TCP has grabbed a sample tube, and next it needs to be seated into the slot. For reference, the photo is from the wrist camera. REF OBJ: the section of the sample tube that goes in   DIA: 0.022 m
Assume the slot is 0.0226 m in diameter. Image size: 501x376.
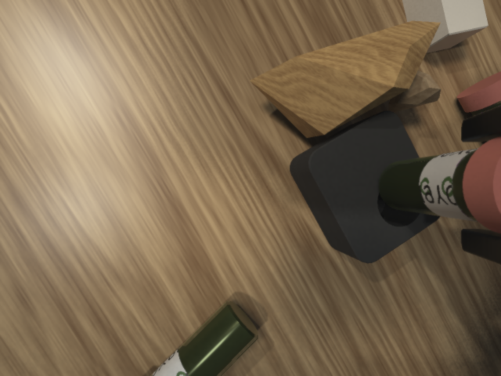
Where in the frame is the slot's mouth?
[400, 202]

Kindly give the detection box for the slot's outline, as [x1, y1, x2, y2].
[377, 177, 422, 226]

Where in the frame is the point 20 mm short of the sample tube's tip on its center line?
[430, 185]

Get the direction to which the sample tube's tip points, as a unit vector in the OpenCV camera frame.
[-0.04, -0.01, 1.00]

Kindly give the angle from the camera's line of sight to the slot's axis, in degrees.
36

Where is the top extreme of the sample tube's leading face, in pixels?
[402, 163]

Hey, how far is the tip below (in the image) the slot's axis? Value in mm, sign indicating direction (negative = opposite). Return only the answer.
-7.5

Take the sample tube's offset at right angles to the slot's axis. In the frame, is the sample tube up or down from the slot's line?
It's up from the line in the frame.

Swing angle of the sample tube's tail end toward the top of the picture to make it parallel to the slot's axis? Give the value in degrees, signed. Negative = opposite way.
1

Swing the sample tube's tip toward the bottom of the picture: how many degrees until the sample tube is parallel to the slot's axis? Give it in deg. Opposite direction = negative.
1

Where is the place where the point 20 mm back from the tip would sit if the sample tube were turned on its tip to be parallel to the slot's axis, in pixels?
[436, 185]

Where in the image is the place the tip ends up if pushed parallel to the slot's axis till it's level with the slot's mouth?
[397, 185]

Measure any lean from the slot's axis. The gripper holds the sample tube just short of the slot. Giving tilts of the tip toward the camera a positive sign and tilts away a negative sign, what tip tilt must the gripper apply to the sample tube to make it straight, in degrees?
+7°

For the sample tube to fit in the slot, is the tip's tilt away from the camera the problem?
Yes

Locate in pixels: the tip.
[401, 185]
